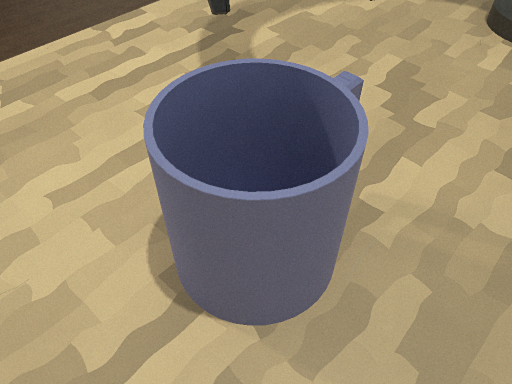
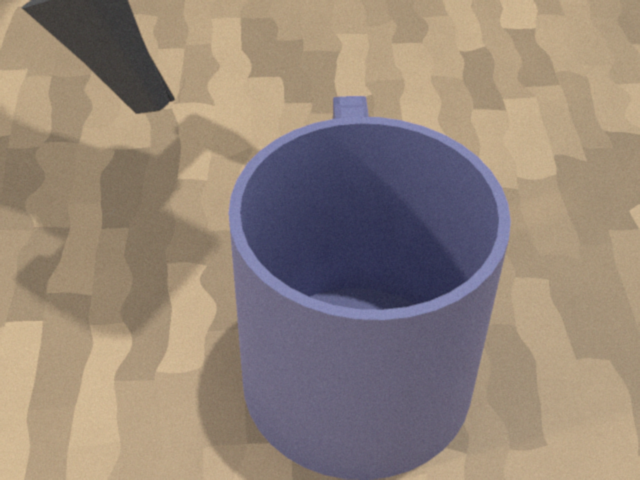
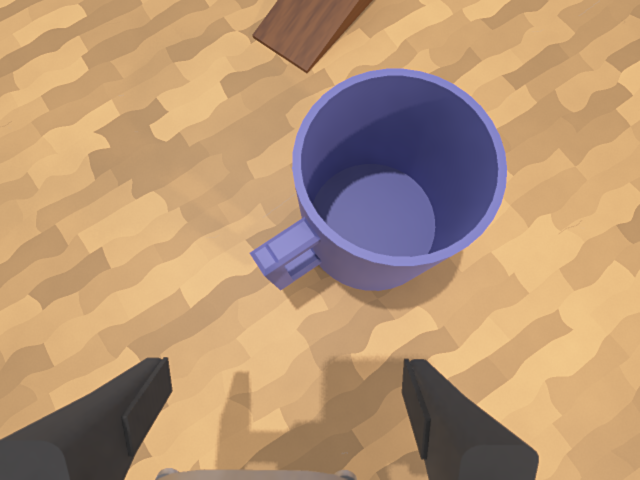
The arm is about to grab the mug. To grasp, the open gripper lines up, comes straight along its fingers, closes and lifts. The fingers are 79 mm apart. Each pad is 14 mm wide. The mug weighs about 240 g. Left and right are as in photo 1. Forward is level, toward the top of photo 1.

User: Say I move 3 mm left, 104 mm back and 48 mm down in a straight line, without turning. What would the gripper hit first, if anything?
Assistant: The mug
